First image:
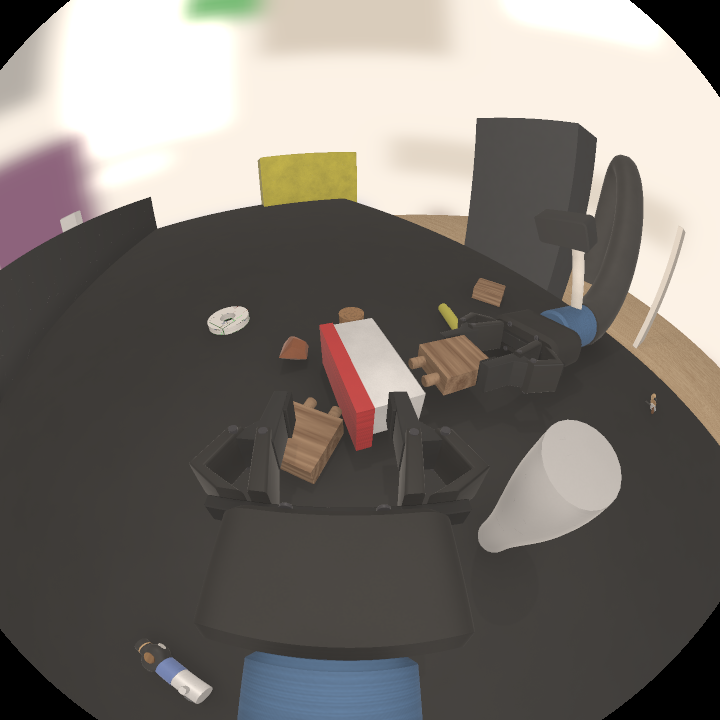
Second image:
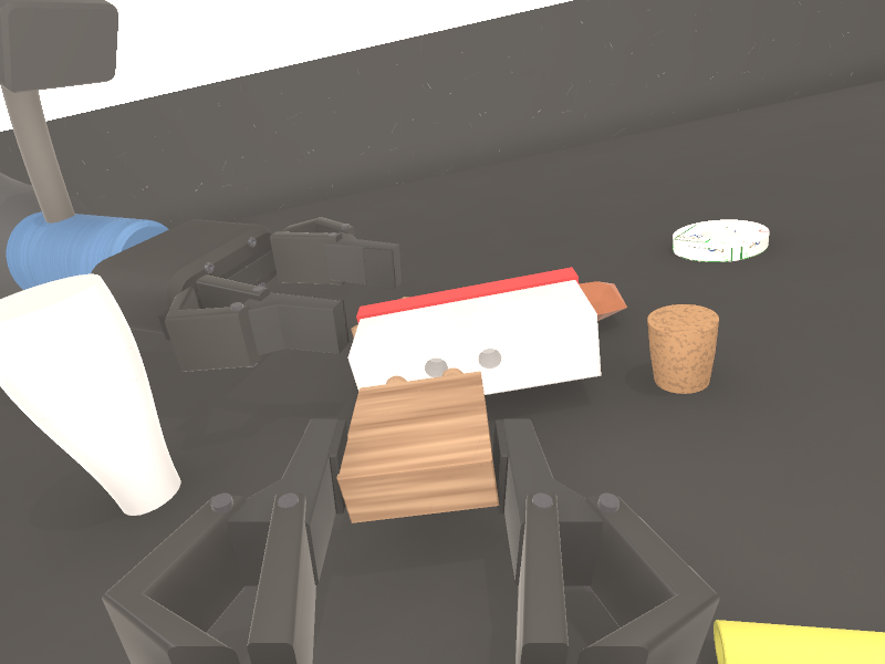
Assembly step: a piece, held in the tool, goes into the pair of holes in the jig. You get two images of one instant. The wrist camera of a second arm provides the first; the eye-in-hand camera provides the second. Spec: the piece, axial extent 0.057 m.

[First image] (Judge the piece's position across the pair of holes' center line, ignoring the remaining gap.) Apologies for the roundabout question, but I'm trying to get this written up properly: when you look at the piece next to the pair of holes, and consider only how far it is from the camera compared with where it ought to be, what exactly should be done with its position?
Move it farther from the camera
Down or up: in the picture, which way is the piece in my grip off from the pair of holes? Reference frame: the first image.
down
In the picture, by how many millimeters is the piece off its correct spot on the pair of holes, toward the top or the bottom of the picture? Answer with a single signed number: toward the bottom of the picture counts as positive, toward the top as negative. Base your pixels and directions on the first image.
+9.6 mm
